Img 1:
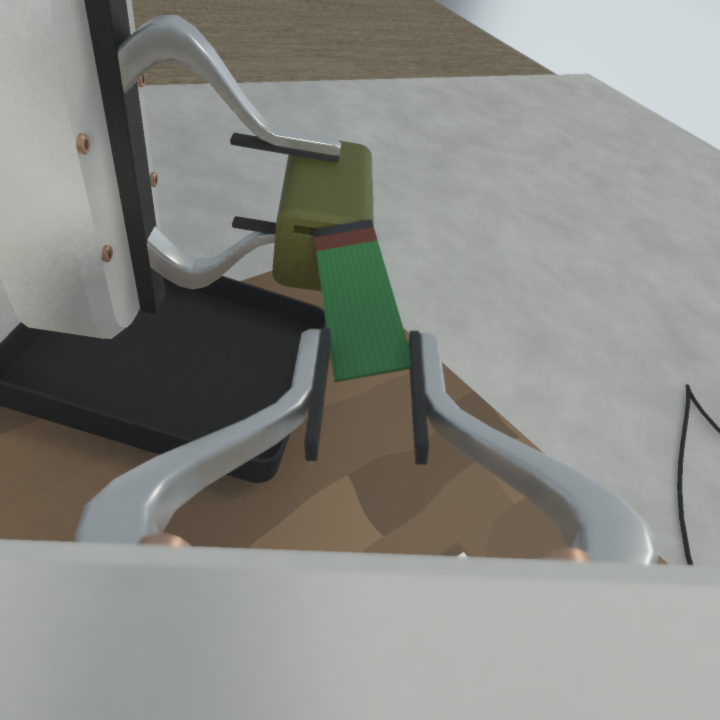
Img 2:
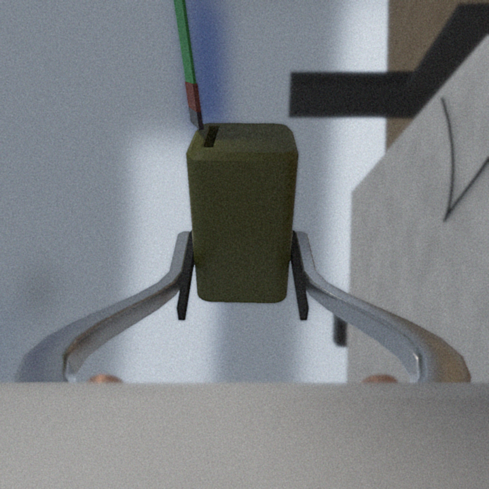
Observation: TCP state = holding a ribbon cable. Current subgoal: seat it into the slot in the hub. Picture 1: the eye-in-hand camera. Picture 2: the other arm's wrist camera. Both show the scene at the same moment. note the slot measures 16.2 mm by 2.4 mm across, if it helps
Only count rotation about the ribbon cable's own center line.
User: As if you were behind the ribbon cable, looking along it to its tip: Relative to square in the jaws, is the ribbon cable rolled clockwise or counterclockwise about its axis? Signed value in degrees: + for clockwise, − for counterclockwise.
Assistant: -8
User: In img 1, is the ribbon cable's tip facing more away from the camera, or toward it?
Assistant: Away
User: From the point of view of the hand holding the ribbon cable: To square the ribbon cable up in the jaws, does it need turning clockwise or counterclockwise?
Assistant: Clockwise
